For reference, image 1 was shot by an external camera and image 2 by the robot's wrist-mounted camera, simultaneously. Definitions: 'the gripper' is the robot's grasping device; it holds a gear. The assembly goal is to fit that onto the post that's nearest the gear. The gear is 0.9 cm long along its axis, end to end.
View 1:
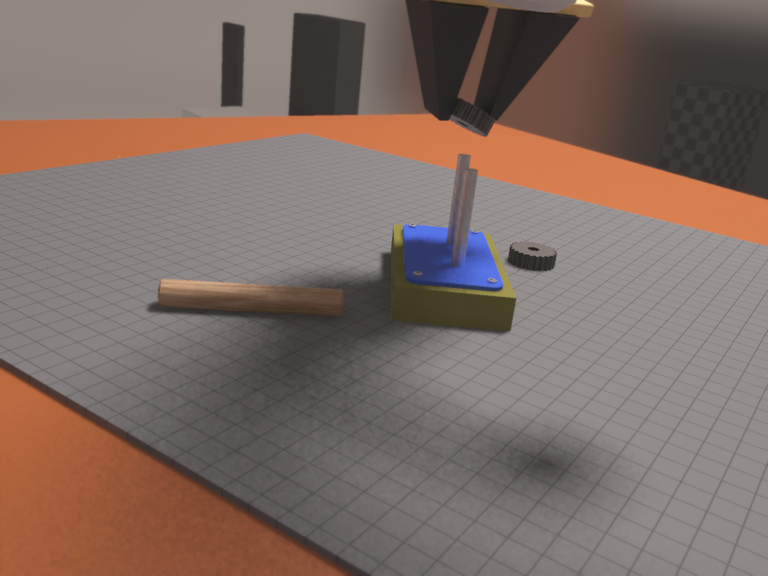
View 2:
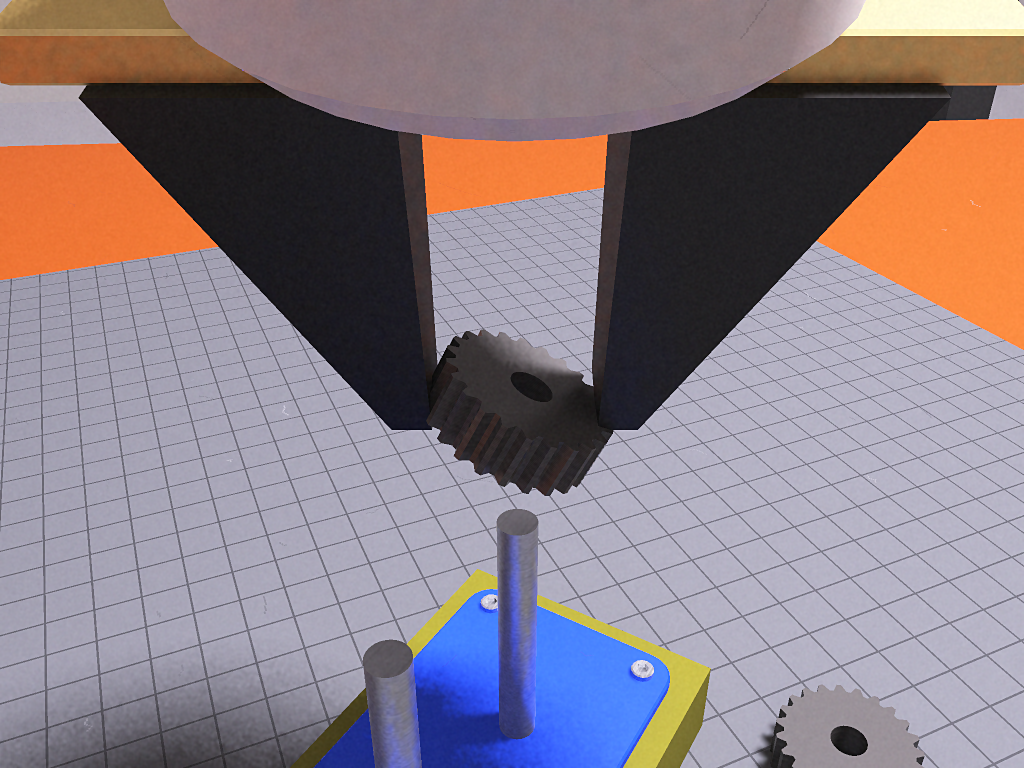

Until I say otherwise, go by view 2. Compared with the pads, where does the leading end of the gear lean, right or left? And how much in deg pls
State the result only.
26° left
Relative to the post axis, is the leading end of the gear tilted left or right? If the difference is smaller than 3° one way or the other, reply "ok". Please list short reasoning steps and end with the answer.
Leading end at (505, 431)
10 mm back along its center line: (535, 380)
If it were straight, that would be at (505, 374)
The difference has a component of 29.9 px right
At about 6.83 px/mm, that's 29.9 / 6.83 = 4.4 mm
Its rear end leans asin(4.4 / 10) = 26° that way, so its leading end points left
Final answer: Left
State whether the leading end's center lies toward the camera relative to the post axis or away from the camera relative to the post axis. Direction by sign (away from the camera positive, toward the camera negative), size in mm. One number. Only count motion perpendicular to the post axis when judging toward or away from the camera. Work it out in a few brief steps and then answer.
View 2: leading end at (505, 431), post at (517, 521)
View 1: leading end at (462, 123), post at (464, 155)
Let g be the gap along the axis, d the offset away from view 2's camera, and s the offset to the right in view 2
s ≈ -1.8 mm
In view 2 it looks 13.6 mm out along the axis: 0.77 g + 0.63 d = 13.6
In view 1 it looks 15.2 mm out along the axis: 0.98 g + 0.15 d + 0.12 s = 15.2
Solving: g = 15.3 mm, d = 2.9 mm
Final answer: 2.9
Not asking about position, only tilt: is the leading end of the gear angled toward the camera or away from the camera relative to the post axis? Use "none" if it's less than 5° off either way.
none
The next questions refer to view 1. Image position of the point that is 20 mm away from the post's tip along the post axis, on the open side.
(470, 115)
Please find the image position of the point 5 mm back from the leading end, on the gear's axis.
(467, 114)
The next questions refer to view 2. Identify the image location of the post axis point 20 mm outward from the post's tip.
(517, 415)
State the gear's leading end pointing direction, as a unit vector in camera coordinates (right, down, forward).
[-0.44, 0.77, 0.47]
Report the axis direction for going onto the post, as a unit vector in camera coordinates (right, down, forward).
[0.00, 0.86, 0.51]
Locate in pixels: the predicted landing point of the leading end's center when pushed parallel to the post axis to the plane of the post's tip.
(506, 510)
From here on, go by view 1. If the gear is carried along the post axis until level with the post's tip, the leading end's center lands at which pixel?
(458, 154)
